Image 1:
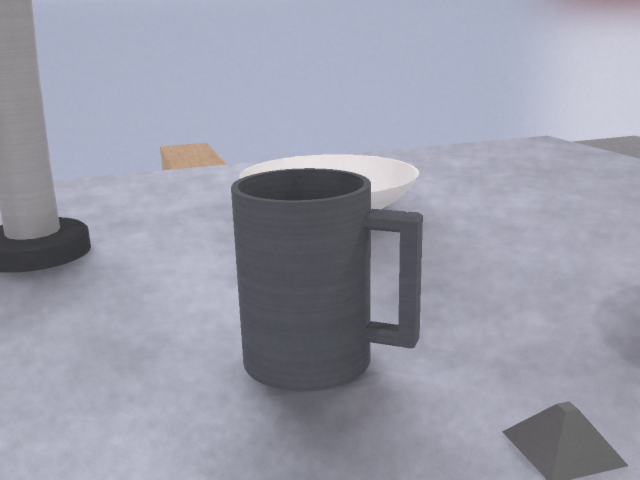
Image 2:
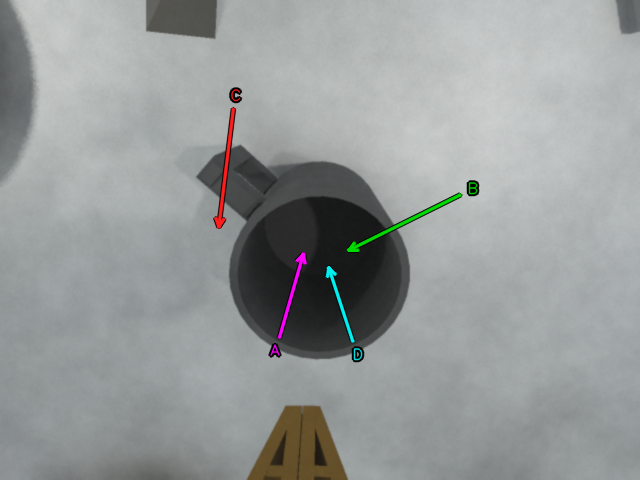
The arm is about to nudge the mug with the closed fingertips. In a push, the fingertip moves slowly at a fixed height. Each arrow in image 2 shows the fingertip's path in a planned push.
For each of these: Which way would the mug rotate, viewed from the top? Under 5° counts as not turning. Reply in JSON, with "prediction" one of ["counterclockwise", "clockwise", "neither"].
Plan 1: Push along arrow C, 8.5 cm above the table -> {"prediction": "counterclockwise"}
